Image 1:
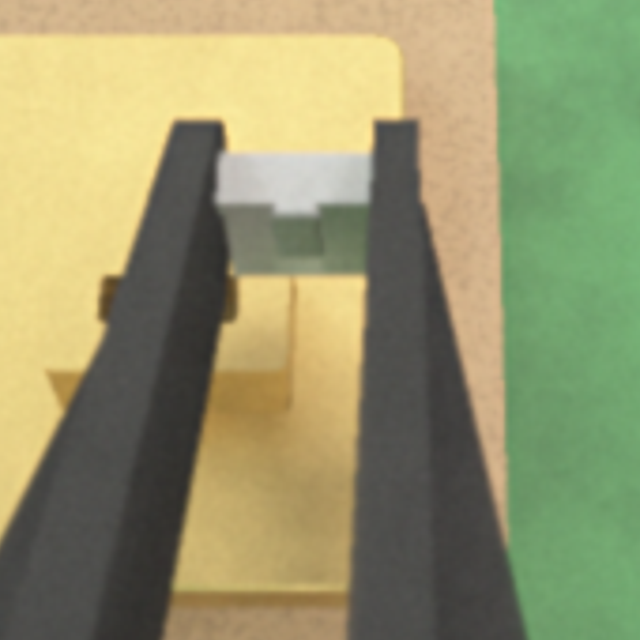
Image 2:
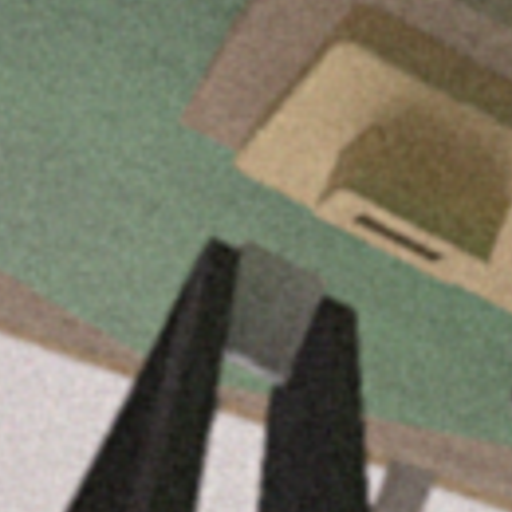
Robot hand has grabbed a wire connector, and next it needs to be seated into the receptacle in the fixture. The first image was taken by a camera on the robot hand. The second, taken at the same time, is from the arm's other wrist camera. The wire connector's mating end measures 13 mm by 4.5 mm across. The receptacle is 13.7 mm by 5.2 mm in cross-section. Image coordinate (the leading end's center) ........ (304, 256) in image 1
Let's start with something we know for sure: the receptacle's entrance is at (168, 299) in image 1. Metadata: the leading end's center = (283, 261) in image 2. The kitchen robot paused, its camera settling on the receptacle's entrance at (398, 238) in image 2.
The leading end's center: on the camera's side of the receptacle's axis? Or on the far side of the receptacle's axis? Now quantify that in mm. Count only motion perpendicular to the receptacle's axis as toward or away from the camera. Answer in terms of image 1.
Camera's side, 3.6 mm
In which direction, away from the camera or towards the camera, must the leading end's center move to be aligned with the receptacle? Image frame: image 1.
Away
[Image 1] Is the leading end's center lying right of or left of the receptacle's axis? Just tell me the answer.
Right
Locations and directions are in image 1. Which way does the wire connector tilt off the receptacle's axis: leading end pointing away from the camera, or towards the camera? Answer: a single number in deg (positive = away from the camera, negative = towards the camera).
0.0
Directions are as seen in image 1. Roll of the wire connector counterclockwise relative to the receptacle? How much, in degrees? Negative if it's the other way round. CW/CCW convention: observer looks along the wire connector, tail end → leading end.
0.0
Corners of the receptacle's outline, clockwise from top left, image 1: (100, 274), (240, 274), (237, 323), (96, 323)
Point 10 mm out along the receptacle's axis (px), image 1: (157, 253)
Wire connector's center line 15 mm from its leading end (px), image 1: (295, 178)
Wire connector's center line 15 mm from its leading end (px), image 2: (238, 360)
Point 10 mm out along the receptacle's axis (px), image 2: (371, 300)
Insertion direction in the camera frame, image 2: [0.39, -0.87, 0.30]
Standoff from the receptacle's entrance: 11.0 mm
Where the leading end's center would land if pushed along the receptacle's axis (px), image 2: (314, 192)
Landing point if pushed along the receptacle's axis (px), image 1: (309, 306)
